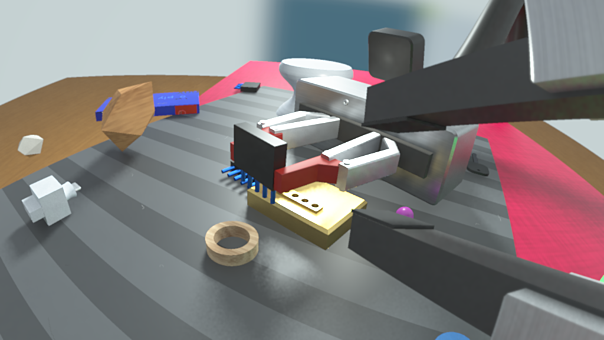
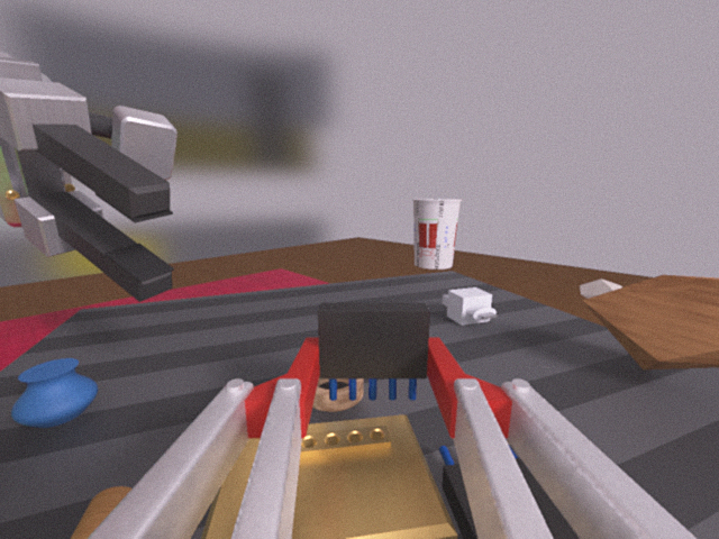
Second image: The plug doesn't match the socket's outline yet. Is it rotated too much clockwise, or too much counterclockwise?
It's rotated too much clockwise.
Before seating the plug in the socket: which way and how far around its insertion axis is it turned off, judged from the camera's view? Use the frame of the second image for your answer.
clockwise 8°
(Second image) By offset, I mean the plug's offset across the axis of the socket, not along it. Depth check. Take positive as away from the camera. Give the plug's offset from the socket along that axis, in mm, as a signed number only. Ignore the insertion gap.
+19.2
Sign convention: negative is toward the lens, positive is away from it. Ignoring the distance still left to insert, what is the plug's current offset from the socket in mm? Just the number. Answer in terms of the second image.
19.2
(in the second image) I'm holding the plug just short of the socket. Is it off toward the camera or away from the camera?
It's off away from the camera.
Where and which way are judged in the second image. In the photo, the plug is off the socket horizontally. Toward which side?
The right side
